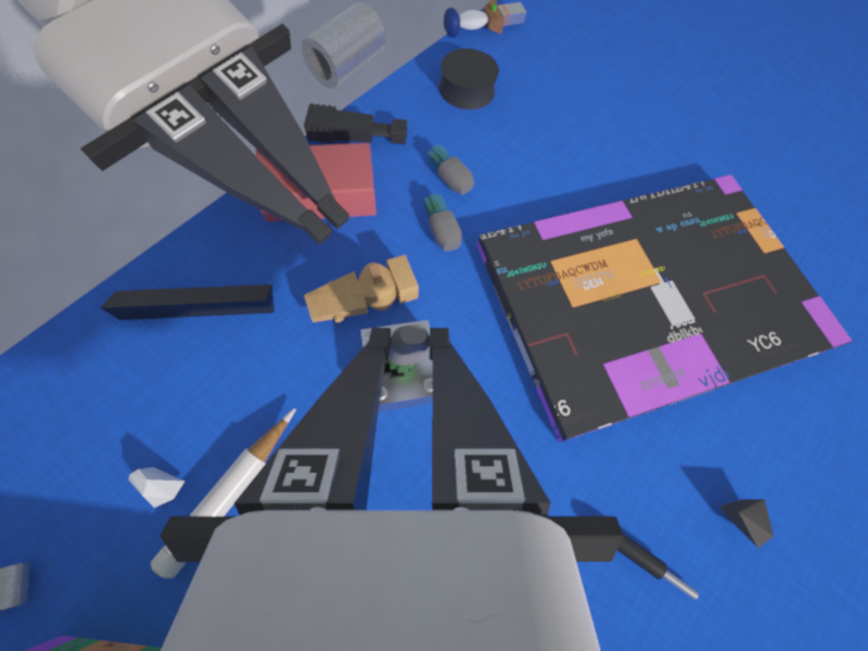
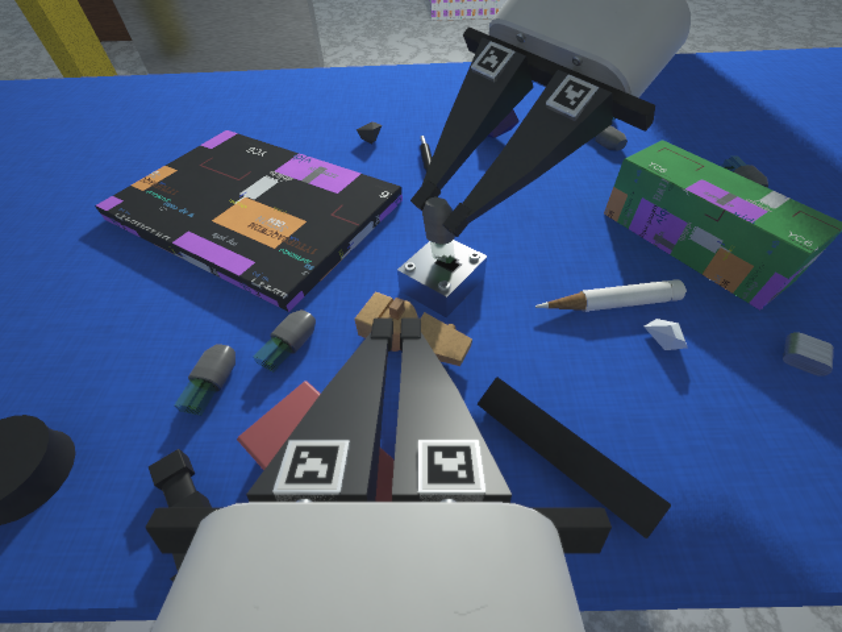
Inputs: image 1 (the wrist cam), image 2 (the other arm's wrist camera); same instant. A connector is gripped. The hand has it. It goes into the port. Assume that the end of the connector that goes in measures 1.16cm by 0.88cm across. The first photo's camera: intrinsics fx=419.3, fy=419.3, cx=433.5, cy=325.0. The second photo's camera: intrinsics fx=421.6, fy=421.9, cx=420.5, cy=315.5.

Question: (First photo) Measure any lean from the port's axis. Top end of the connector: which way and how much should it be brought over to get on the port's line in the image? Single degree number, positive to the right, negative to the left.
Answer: -9°
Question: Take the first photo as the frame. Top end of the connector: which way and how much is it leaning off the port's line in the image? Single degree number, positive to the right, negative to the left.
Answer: 9°
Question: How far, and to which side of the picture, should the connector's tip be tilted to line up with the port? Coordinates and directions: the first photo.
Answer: 9° to the right
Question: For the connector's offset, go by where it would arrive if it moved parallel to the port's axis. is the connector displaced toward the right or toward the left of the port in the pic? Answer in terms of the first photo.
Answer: toward the right
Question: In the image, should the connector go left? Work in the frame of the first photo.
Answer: Yes
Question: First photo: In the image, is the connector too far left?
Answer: No
